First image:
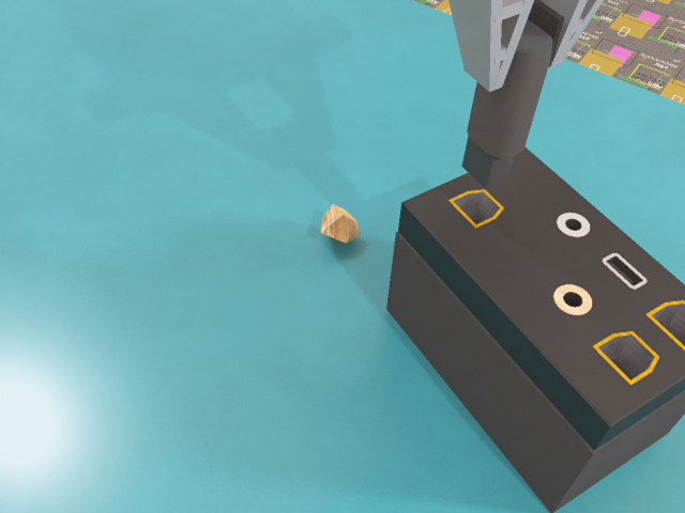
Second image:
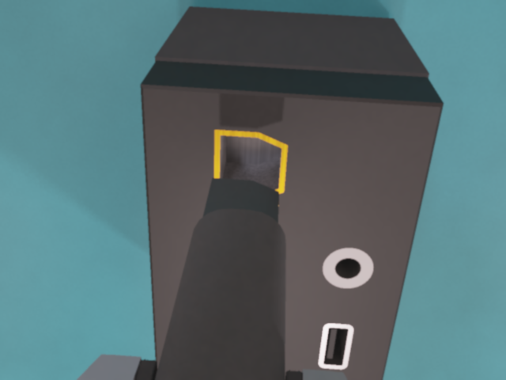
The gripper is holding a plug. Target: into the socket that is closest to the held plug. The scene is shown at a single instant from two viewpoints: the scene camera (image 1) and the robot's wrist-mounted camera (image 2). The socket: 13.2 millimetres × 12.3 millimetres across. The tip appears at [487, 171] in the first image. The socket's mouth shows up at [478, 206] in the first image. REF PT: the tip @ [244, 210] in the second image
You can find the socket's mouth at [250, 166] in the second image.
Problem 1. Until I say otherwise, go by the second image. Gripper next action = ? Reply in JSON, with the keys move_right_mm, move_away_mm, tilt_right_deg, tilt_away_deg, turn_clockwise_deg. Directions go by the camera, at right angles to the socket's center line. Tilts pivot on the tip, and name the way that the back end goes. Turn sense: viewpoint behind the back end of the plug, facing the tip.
{"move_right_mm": -0.1, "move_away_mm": -0.1, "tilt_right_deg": 0, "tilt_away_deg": 0, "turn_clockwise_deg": 0}
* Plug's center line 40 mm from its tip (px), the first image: [512, 70]
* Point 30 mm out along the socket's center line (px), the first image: [494, 140]
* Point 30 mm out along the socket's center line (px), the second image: [238, 254]
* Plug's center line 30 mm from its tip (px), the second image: [229, 329]
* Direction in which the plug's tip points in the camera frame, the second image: [0.05, -0.50, 0.87]
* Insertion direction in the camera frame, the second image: [0.06, -0.49, 0.87]
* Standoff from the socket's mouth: 16.5 mm
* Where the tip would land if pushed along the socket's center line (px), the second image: [250, 167]
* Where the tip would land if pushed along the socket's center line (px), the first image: [478, 206]
